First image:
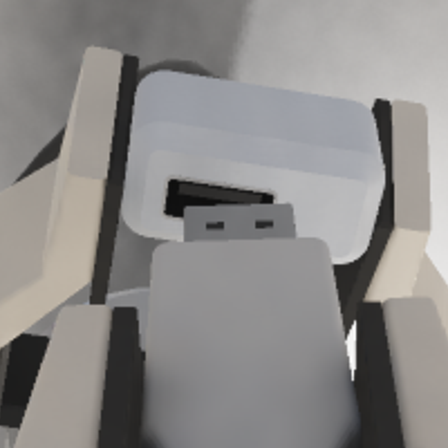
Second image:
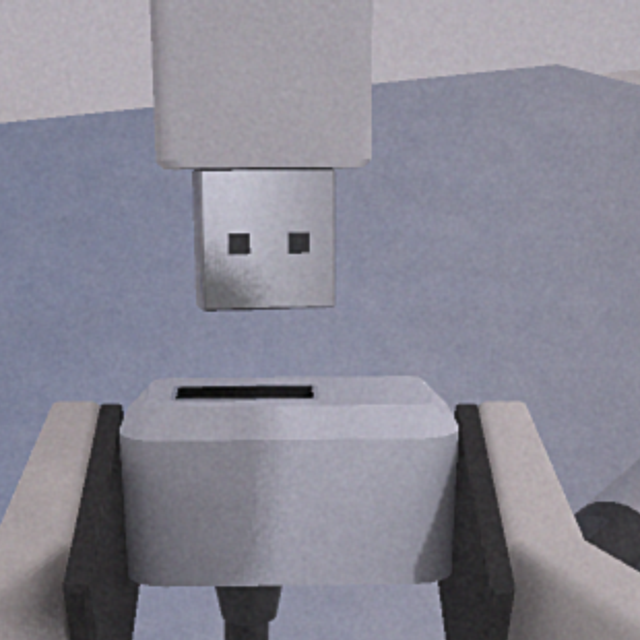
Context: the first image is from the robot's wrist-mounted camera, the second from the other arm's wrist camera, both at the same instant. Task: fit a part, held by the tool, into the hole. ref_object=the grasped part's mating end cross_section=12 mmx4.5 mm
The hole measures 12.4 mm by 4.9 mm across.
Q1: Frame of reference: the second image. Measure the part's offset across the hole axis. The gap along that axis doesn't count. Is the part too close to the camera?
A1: No.

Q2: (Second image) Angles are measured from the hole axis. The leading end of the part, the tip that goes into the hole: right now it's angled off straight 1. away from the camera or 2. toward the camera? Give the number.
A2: 2

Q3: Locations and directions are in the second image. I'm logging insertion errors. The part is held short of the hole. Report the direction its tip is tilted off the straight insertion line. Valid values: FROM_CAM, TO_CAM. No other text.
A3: TO_CAM

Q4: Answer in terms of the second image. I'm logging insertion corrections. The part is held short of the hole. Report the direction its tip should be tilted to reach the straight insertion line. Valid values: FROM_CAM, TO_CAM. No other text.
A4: FROM_CAM

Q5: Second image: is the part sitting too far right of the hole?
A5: yes
